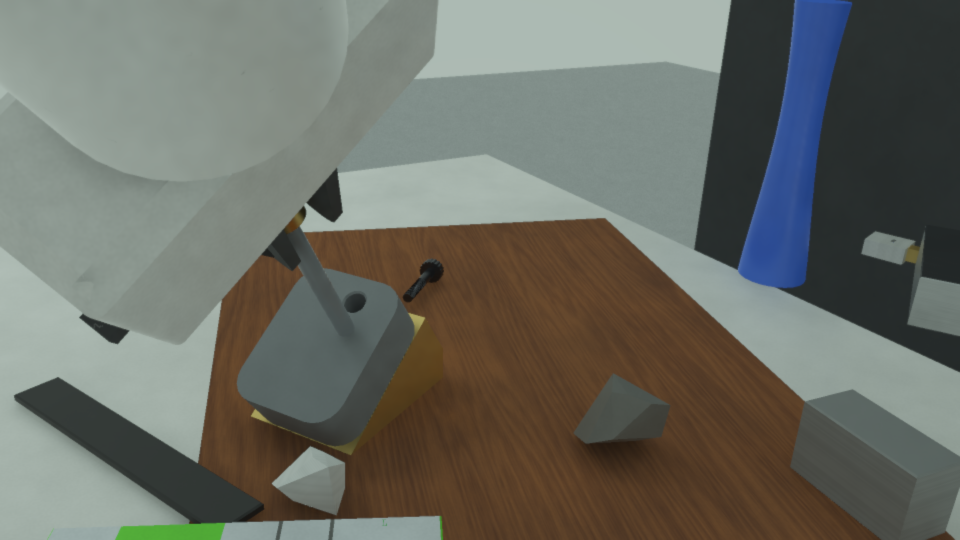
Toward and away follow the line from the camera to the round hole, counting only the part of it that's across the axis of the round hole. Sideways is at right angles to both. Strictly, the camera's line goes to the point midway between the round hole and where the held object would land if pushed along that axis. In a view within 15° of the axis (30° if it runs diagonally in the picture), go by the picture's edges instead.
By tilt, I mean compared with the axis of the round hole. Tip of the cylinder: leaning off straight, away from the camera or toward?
Toward
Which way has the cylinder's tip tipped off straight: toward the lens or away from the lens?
Toward the lens, by 4°.
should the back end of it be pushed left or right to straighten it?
left
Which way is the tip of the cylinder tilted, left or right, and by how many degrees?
Left, 5 degrees
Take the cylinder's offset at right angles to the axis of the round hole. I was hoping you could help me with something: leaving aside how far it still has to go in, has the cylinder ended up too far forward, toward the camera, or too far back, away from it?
forward
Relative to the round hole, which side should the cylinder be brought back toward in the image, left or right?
Right
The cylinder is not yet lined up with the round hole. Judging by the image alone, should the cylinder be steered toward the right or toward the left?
Toward the right
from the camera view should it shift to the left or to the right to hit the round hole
to the right
